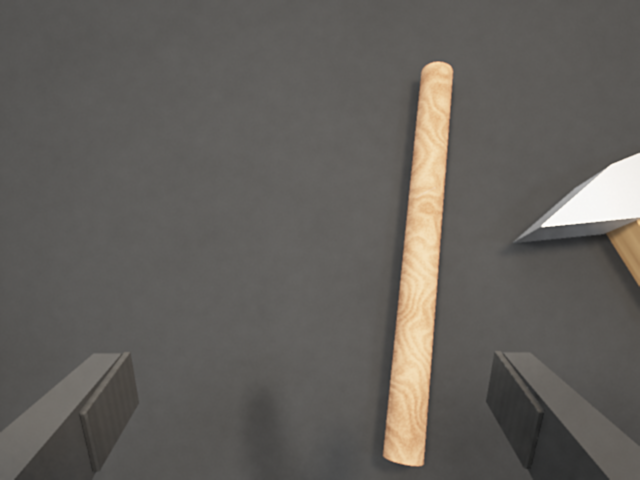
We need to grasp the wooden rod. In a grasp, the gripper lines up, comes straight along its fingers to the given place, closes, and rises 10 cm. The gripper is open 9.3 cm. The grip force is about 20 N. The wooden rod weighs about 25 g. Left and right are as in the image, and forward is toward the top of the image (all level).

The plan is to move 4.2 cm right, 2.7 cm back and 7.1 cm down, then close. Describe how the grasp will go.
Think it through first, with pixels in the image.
Open fingertips: (302, 438) and (526, 436)
Their height above the table: 1.2 cm
Way in: clear.
The fingers overlap it by 0.9 cm from their tips.
Width at the pads: 1.5 cm
Once gripped, the pads press on it about 10° from head-on.
Weight: about 25 g
Center of mass: (422, 240)
The pads can hold that.
Answer: It's held firmly, and lifts cleanly.
